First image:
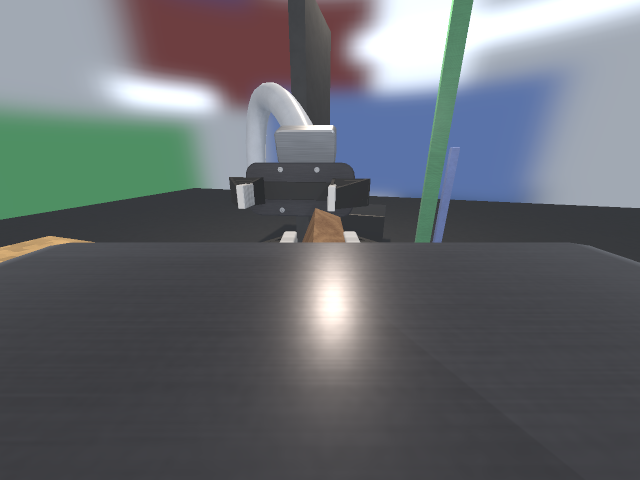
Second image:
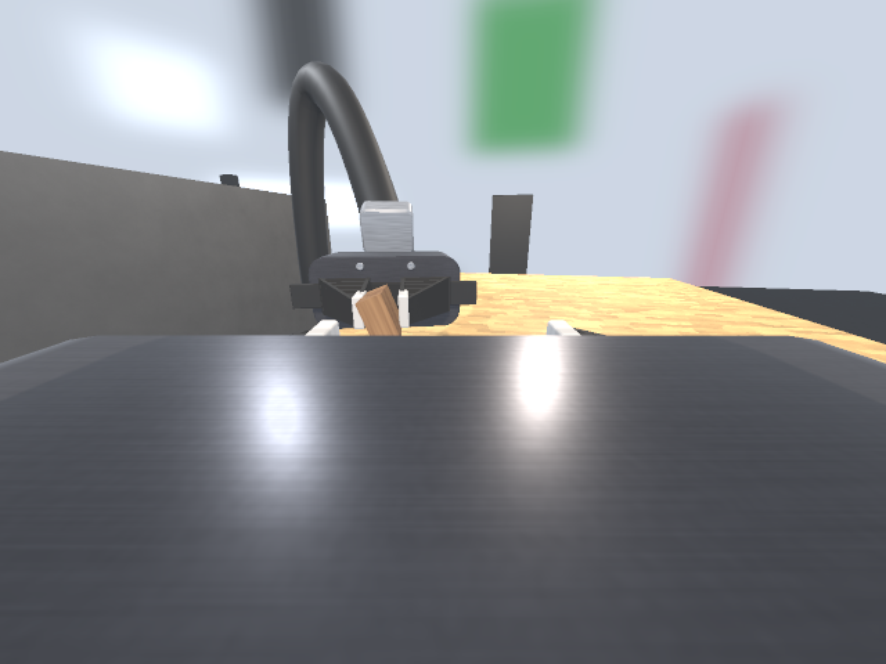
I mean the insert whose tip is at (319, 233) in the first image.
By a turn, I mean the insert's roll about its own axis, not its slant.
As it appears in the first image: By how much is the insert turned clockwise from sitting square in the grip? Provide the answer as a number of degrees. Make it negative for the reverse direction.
21

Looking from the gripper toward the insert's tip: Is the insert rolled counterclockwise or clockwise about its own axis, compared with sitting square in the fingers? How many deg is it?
21 deg clockwise

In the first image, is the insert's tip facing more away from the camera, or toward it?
Away

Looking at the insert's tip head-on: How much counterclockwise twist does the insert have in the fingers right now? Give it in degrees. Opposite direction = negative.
21

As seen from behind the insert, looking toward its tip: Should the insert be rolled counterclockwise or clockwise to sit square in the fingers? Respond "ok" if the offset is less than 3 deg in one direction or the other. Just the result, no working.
Counterclockwise
